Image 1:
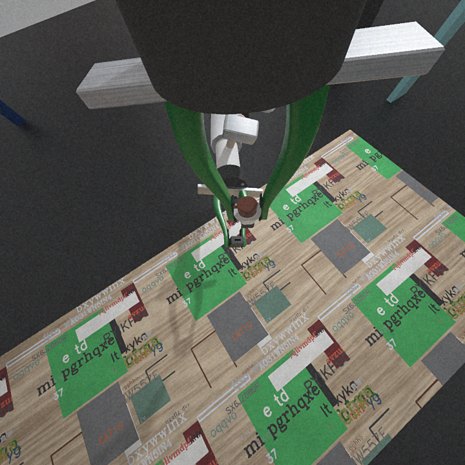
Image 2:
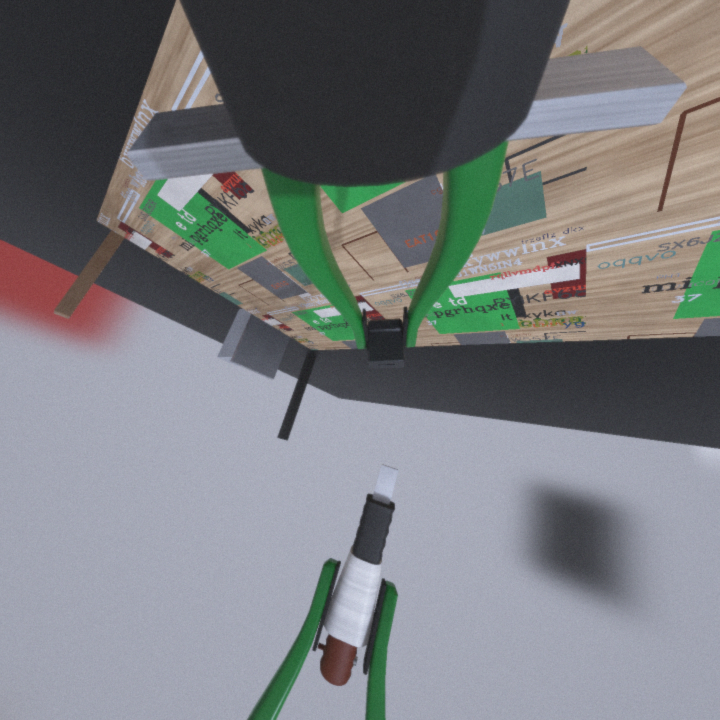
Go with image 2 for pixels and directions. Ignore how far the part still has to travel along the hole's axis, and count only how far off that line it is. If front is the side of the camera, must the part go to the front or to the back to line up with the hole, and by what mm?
To the back, 2.2 mm.
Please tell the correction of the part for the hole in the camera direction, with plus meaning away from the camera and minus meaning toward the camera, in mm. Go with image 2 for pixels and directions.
+2.2 mm
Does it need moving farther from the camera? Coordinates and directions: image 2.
Yes.
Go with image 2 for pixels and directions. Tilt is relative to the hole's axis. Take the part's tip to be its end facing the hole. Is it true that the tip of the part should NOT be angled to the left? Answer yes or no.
no
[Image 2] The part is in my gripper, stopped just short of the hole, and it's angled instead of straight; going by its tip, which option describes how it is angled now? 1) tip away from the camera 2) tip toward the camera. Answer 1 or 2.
2
